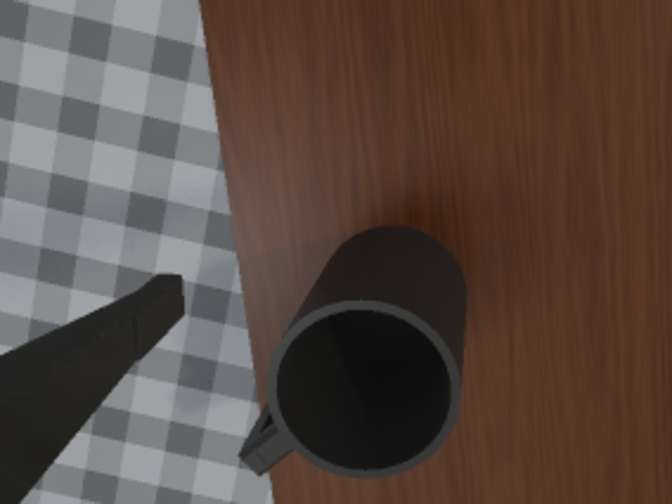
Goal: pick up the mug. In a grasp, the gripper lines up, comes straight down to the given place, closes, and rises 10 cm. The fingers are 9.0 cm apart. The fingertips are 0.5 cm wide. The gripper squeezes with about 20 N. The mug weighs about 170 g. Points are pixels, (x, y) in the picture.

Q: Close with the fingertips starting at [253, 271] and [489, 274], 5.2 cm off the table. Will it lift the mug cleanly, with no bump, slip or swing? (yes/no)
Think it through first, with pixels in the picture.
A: Way in: clear.
The fingers overlap it by 3.0 cm from their tips.
They meet a corner or a slope.
That's too steep for friction to hold.
Answer: no
